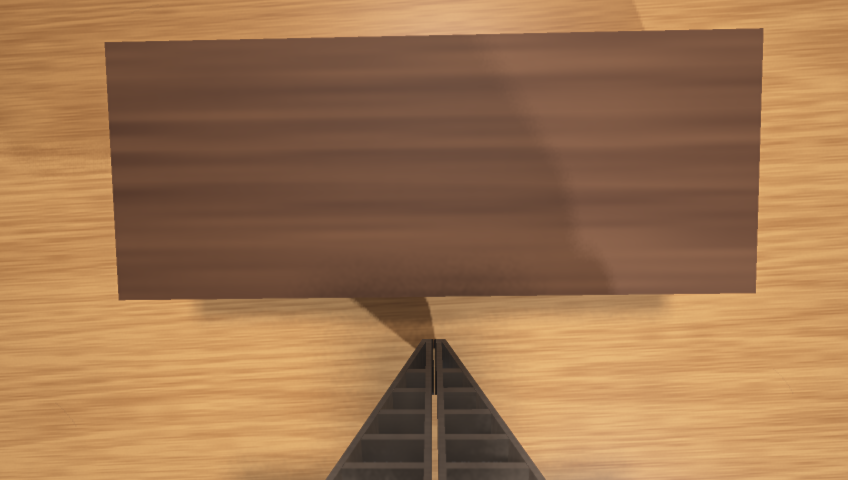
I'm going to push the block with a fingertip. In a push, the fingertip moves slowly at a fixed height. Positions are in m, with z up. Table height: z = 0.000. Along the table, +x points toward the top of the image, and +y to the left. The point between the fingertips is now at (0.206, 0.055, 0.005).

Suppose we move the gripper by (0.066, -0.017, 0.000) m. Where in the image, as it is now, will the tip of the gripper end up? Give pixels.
(487, 149)

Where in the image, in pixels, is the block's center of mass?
(431, 175)

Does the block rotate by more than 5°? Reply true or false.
true
